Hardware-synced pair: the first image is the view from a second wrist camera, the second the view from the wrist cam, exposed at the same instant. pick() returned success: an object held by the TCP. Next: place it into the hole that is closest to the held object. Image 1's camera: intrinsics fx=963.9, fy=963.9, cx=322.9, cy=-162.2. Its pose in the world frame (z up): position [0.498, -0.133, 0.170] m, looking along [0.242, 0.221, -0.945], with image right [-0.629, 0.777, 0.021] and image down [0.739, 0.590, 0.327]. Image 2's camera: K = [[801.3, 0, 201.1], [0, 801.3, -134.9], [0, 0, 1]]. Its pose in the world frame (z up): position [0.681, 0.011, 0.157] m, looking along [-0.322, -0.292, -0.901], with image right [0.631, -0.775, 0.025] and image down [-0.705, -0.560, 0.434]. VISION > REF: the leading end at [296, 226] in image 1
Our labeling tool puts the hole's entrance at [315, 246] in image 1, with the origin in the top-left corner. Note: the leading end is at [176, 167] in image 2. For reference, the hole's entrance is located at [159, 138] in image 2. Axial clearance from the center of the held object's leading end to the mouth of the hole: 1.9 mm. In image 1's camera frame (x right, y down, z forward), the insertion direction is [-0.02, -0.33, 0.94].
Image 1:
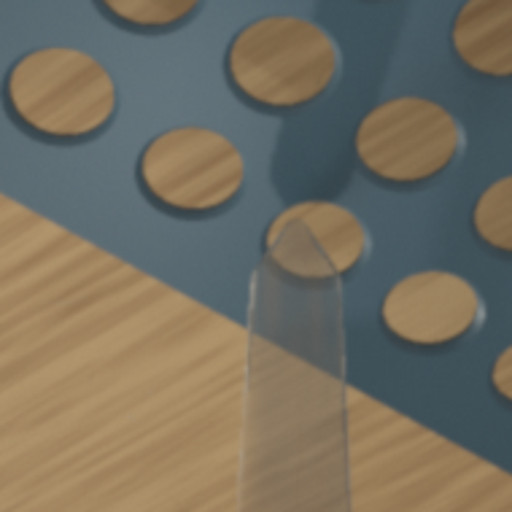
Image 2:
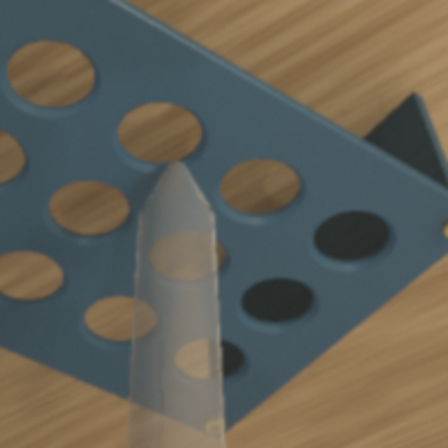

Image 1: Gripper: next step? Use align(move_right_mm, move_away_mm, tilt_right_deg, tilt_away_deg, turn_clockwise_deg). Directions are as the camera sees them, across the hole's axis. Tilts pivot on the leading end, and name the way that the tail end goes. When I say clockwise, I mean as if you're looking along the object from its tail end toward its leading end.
align(3.2, 5.8, 0, 0, 0)
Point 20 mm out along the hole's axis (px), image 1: [317, 344]
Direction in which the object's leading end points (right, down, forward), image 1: [-0.02, -0.33, 0.94]
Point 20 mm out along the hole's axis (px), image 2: [157, 225]
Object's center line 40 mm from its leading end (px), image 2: [175, 373]
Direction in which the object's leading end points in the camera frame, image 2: [-0.03, -0.43, 0.90]
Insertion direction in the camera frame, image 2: [-0.03, -0.43, 0.90]
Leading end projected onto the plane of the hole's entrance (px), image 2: [176, 160]
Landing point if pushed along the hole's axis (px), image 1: [296, 218]
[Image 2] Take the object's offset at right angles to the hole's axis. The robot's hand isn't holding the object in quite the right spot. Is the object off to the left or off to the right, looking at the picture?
It's off to the right.
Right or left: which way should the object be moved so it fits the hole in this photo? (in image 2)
left
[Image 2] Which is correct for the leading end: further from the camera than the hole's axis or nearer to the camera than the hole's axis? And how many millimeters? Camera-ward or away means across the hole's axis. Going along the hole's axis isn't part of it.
Further, 5.7 mm
